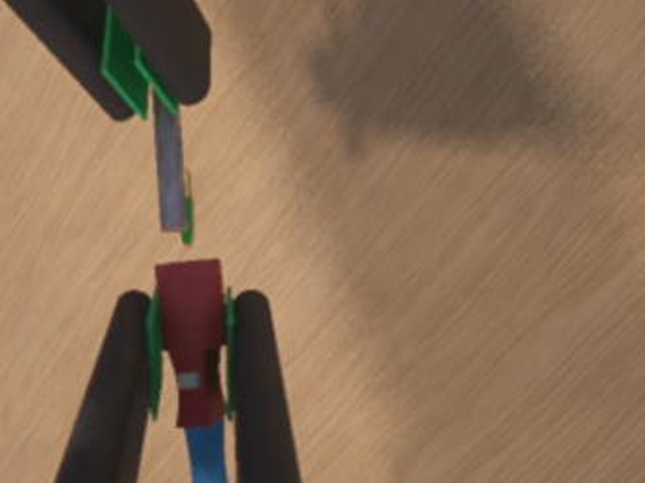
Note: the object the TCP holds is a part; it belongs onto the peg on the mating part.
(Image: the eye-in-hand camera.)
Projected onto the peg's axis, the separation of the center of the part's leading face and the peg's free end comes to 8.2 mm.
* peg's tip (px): [174, 229]

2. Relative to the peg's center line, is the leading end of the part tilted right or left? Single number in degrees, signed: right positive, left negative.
-2
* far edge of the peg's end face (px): [174, 233]

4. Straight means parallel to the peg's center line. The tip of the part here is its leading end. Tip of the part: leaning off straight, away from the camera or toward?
Toward
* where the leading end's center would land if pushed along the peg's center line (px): [184, 223]
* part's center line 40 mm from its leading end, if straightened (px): [200, 459]
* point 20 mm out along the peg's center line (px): [180, 321]

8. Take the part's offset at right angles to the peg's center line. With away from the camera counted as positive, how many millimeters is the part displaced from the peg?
-5.4 mm
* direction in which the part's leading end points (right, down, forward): [-0.10, -0.99, -0.01]
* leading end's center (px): [187, 261]
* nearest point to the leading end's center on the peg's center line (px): [176, 267]
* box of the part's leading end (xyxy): [153, 258, 220, 265]
